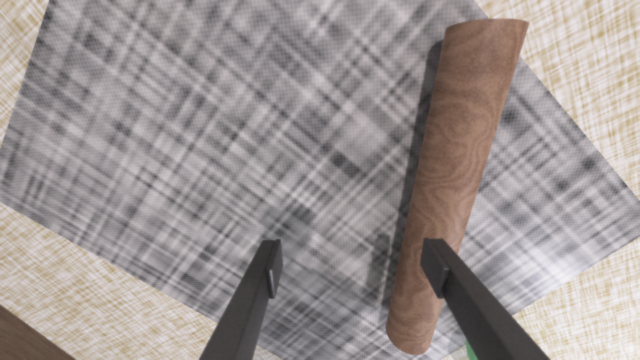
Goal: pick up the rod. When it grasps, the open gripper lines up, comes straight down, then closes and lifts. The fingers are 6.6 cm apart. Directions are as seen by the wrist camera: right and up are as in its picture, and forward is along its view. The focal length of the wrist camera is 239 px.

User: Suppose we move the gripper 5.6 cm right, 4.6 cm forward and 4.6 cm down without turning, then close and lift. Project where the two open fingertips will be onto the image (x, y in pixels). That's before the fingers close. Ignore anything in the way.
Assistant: [375, 299] and [476, 299]

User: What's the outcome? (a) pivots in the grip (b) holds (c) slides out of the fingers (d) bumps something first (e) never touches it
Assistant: c

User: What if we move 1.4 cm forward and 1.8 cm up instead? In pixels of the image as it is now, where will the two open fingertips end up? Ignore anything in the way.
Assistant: [286, 210] and [410, 209]

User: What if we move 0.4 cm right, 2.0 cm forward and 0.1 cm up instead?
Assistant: [294, 238] and [413, 237]

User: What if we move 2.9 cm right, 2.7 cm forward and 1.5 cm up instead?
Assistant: [338, 212] and [451, 210]
